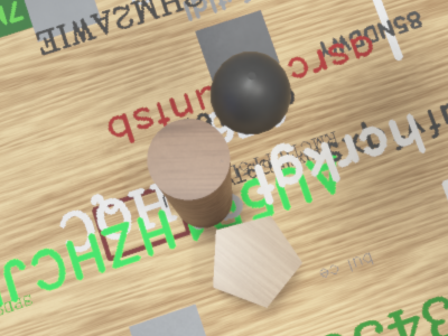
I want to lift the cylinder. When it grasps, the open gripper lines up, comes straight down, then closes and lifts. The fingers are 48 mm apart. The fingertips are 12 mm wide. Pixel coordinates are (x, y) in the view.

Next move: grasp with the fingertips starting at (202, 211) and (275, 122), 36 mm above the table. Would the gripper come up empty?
Yes.
